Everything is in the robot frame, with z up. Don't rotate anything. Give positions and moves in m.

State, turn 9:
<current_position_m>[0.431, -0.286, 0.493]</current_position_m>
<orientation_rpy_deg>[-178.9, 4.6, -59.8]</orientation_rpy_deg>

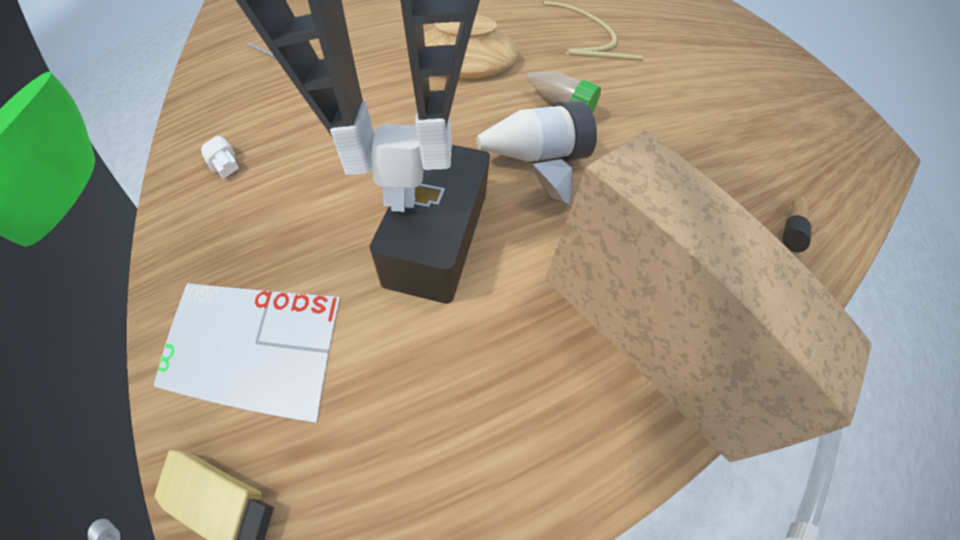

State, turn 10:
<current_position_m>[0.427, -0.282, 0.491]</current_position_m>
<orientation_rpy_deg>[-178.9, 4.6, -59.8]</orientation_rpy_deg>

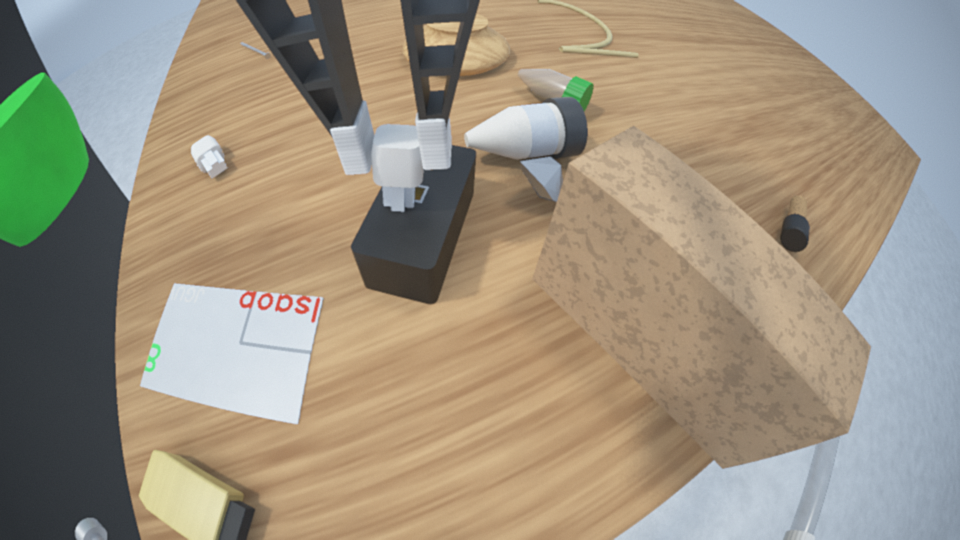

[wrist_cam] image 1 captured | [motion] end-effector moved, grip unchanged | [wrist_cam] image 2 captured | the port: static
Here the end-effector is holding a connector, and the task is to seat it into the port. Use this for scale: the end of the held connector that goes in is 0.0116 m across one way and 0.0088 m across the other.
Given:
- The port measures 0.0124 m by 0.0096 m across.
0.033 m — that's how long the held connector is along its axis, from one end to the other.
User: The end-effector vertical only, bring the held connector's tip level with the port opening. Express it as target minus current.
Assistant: [0.000, 0.000, -0.001]
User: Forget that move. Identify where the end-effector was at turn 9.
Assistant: [0.431, -0.286, 0.493]
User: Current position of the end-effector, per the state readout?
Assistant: [0.427, -0.282, 0.491]
